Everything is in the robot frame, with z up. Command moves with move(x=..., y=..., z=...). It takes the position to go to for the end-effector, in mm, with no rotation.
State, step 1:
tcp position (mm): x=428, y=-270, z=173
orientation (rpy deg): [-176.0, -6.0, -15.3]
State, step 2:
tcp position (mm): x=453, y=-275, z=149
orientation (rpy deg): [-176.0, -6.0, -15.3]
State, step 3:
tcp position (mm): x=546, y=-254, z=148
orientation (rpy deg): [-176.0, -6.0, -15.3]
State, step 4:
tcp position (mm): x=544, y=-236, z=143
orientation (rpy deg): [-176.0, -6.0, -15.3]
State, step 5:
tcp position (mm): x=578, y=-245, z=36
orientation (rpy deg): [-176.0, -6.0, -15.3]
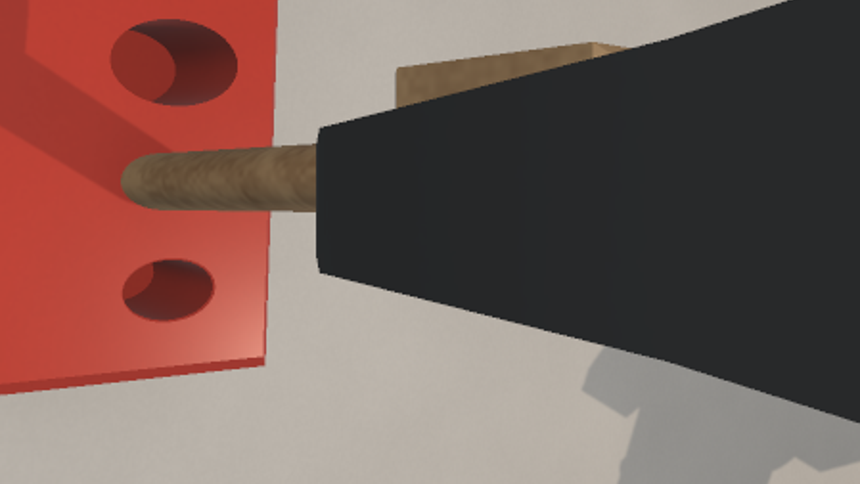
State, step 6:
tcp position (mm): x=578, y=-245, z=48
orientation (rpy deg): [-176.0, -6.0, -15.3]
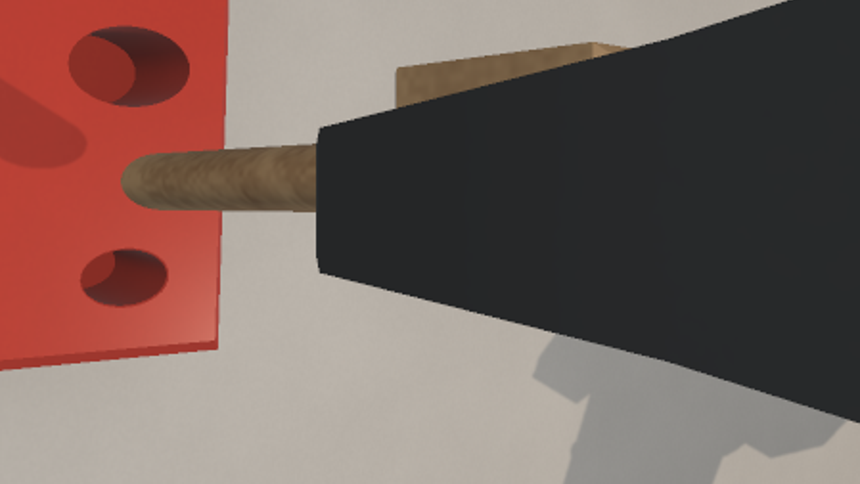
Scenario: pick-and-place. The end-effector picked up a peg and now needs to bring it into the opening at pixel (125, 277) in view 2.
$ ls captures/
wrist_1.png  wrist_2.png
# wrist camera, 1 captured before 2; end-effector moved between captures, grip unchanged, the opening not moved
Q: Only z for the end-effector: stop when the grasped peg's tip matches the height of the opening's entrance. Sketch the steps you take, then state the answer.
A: Now at x=578, y=-245, z=48
Move by x=0, y=0, z=-12
x: 578 + 0 = 578
y: -245 + 0 = -245
z: 48 - 12 = 36
So: move(x=578, y=-245, z=36)
